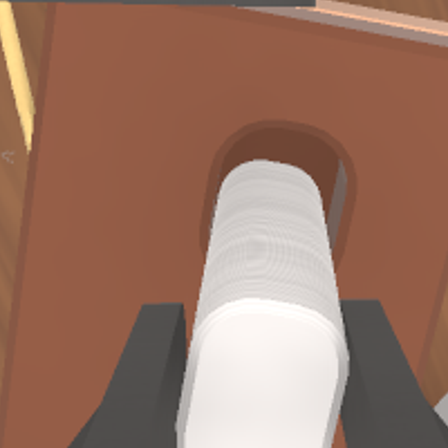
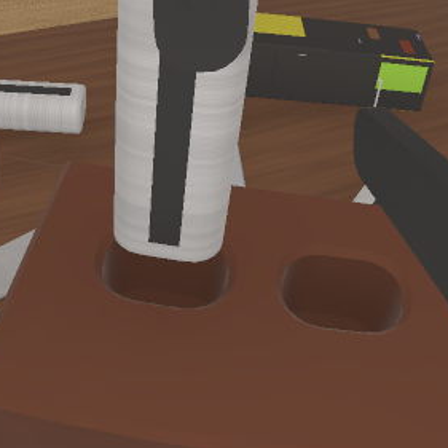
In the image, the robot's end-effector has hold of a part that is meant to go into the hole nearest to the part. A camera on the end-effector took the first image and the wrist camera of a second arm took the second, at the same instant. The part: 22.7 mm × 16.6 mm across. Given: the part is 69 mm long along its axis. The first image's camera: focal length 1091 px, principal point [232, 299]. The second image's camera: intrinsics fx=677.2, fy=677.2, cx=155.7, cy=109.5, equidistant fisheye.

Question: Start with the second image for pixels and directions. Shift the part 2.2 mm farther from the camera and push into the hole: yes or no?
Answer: Yes. It's already straight, so go ahead.

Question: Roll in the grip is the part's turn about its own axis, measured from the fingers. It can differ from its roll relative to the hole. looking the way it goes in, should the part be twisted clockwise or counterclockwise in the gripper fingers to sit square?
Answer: counterclockwise

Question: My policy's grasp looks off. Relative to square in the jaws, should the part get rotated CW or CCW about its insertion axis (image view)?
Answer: CCW

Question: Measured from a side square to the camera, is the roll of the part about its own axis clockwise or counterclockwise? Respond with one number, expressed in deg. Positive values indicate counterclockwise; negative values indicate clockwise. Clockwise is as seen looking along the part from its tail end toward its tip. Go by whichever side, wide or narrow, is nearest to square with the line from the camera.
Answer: -5.7
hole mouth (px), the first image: [277, 212]
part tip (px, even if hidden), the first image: [264, 228]
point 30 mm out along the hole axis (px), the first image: [278, 264]
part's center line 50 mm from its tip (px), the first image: [261, 340]
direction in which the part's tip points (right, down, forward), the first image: [0.03, -0.33, 0.94]
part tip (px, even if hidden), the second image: [168, 233]
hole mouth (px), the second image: [166, 262]
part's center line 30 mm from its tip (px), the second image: [178, 116]
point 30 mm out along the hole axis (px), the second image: [175, 157]
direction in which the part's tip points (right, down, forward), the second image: [-0.05, 0.83, 0.56]
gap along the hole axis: 11.2 mm
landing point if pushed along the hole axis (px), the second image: [165, 269]
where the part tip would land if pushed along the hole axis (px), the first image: [264, 211]

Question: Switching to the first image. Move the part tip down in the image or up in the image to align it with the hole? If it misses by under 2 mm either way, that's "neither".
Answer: neither

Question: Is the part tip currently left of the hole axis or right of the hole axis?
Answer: left

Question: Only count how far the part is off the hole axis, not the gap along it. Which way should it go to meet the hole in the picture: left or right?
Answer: Right
